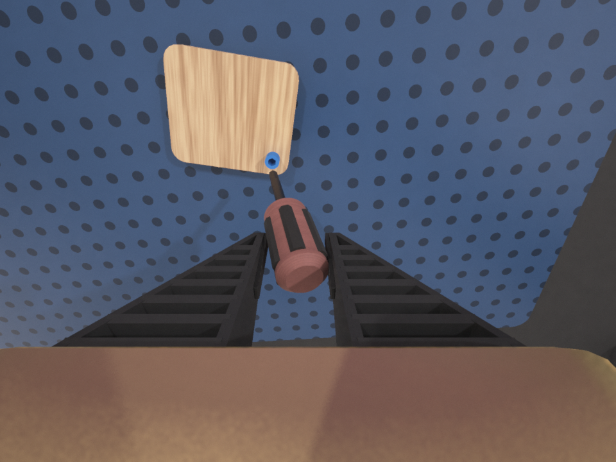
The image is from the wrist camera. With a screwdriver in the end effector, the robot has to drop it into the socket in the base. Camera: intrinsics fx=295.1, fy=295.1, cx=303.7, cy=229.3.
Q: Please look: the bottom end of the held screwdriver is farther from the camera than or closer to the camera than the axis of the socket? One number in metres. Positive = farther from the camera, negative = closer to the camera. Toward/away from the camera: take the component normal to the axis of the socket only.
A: -0.0018
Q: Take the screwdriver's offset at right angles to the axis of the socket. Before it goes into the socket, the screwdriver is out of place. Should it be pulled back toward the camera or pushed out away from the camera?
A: Pushed out
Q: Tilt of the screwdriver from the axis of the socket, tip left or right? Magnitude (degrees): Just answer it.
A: left, 13°
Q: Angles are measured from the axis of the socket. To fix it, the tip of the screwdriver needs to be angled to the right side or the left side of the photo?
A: It needs to be angled to the right side.
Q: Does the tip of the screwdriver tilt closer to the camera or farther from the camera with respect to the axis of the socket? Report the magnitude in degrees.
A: closer, 1°
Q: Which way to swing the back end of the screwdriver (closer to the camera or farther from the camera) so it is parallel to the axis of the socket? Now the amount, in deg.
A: closer, 1°
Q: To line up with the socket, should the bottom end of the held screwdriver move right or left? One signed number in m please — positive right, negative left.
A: -0.0022
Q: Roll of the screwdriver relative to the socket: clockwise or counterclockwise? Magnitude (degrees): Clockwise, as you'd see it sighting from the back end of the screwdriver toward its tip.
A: Can't tell exactly from this view: somewhere between 1° clockwise and 30° counterclockwise. I'd look again from closer, or from another side.
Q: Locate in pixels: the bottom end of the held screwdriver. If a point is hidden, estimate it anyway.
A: (272, 173)
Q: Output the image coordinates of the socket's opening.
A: (271, 162)
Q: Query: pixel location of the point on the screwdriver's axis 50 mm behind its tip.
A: (288, 226)
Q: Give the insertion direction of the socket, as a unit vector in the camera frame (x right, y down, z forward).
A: [0.00, -0.54, 0.84]
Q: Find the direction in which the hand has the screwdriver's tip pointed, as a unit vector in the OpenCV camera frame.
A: [-0.22, -0.59, 0.78]
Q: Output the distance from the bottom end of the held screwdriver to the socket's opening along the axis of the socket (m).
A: 0.0219 m
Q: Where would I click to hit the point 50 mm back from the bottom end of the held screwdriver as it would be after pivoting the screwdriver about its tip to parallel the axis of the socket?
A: (261, 220)
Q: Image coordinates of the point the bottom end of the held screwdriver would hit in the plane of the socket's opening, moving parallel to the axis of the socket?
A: (276, 160)
